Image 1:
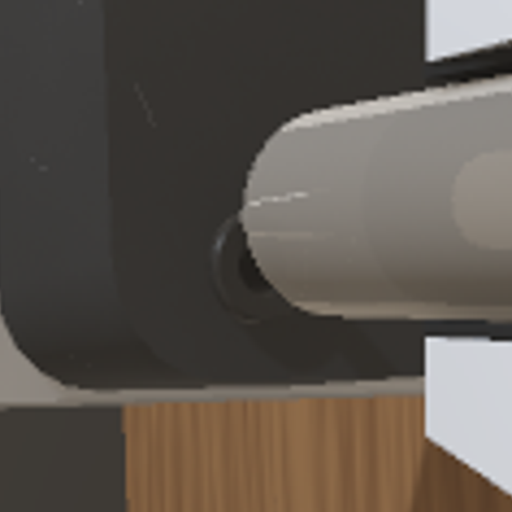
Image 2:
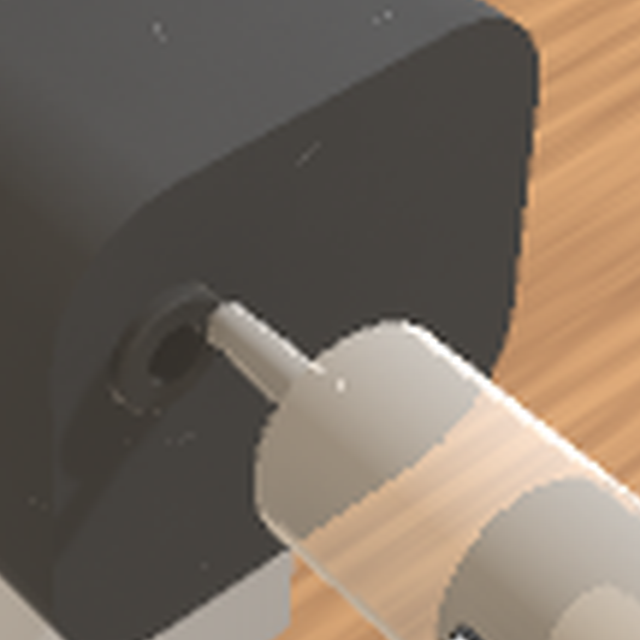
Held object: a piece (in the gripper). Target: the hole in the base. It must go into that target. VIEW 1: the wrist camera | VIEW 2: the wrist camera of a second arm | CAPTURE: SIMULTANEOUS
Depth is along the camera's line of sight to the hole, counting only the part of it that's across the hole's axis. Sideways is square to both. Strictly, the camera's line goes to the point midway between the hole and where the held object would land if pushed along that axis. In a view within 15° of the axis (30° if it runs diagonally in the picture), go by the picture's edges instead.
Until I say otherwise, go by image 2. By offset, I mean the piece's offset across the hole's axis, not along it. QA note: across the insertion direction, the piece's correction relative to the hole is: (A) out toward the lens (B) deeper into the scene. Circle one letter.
A
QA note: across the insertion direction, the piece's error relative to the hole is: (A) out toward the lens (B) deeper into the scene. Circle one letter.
B
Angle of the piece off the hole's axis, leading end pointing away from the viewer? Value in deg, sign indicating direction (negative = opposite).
8
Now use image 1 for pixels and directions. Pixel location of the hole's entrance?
[263, 266]
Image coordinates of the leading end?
[256, 219]
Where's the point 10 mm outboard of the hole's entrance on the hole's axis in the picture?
[318, 256]
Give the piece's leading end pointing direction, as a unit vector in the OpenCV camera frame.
[-0.40, -0.02, 0.92]
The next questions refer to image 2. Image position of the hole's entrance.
[176, 354]
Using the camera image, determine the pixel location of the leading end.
[224, 323]
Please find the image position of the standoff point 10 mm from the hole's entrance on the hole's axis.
[260, 426]
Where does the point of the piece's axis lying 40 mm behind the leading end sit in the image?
[564, 614]
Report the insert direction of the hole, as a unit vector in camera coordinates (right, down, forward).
[-0.66, -0.42, 0.63]
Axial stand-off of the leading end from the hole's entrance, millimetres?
0.4 mm
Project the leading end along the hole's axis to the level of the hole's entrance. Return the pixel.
[221, 320]
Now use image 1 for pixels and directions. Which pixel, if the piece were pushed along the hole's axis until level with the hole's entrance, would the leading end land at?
[254, 219]
